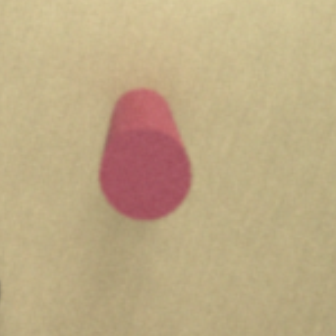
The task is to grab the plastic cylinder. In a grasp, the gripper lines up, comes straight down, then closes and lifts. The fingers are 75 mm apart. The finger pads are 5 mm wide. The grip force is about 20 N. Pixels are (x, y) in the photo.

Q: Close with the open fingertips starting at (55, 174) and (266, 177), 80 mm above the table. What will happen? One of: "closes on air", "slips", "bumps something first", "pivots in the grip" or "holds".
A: holds
